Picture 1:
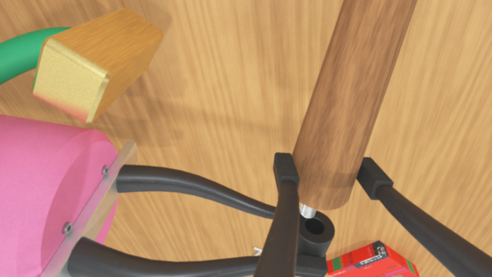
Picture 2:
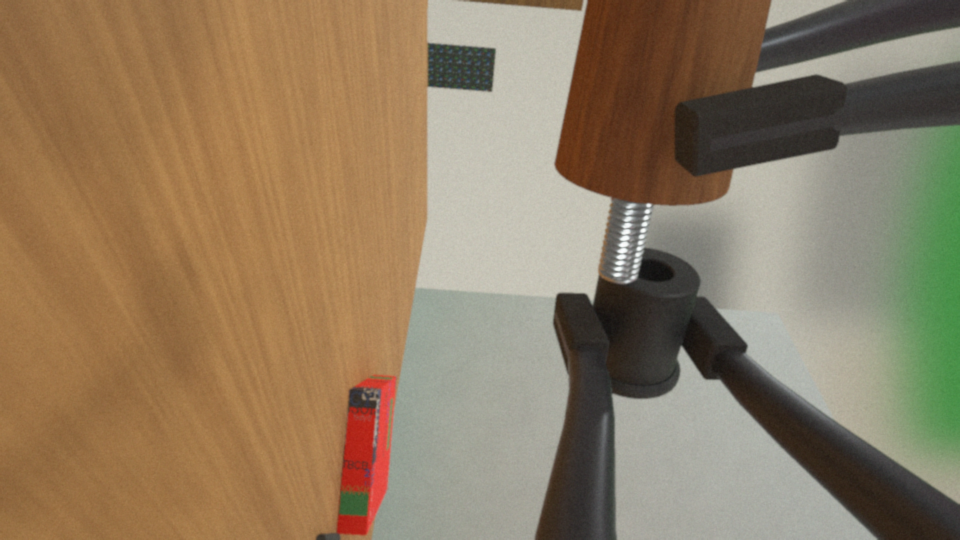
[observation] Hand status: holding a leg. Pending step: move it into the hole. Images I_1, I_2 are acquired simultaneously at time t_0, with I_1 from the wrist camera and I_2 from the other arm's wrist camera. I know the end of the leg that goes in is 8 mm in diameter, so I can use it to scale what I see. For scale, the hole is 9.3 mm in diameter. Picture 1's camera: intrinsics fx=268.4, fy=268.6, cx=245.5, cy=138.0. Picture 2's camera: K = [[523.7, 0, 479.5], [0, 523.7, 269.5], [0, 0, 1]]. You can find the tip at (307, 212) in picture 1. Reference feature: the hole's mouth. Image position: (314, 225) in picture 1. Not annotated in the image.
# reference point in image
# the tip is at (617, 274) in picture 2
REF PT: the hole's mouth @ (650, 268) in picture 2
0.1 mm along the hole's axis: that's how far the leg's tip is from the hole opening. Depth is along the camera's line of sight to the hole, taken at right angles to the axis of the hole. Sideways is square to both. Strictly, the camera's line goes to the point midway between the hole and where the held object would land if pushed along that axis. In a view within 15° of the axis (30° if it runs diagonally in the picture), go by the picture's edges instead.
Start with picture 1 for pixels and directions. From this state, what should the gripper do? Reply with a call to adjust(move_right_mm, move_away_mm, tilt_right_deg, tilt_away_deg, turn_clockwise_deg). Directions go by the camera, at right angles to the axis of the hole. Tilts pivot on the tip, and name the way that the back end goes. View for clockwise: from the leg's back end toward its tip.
adjust(5.5, -5.8, 0, 0, 0)
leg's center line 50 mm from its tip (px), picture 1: (333, 133)
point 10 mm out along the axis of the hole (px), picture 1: (319, 212)
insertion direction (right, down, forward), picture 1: [-0.07, 0.79, 0.61]
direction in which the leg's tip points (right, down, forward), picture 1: [-0.07, 0.79, 0.61]
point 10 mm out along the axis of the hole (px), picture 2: (661, 224)
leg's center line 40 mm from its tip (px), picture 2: (663, 58)
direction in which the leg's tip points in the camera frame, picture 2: [-0.05, 0.86, 0.51]
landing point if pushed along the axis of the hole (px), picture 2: (616, 274)
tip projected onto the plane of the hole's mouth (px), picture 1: (307, 212)
